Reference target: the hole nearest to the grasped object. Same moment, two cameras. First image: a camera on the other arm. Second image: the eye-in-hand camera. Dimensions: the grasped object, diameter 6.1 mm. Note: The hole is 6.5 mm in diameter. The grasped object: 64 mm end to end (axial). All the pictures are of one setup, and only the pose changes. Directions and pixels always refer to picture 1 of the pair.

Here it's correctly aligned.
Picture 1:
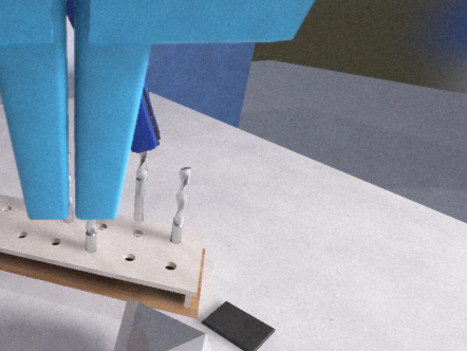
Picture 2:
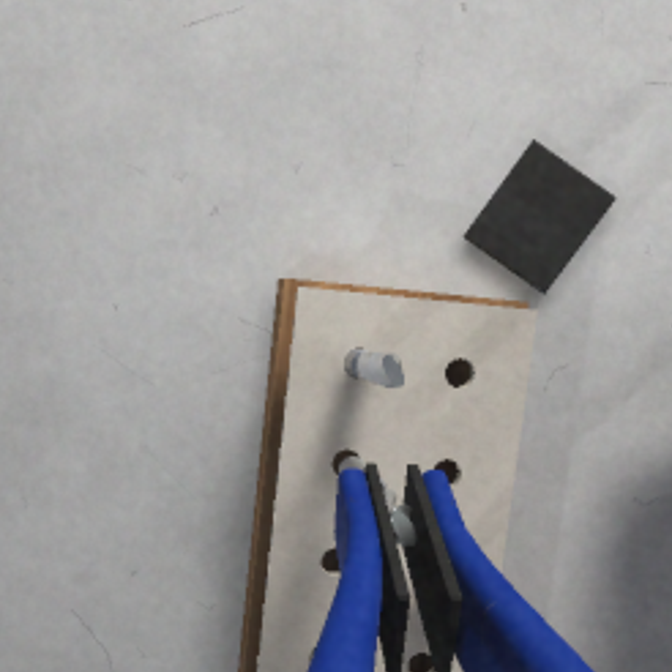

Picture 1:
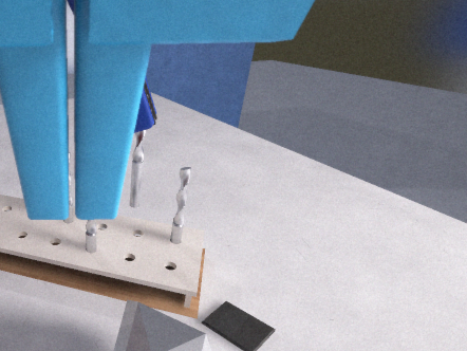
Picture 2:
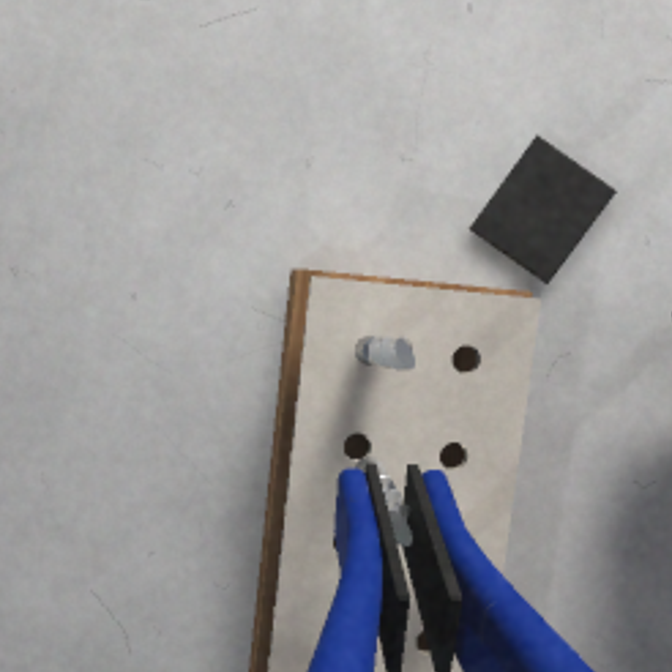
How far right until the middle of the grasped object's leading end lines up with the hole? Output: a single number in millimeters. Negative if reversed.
2.8
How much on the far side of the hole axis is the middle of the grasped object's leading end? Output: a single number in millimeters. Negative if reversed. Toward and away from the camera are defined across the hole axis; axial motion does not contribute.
0.4
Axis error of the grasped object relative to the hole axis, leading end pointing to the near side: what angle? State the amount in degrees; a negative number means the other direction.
3.6
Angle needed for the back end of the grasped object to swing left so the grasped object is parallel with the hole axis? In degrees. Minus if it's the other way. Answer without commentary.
0.3
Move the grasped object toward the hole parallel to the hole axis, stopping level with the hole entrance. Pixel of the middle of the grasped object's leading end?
(133, 232)
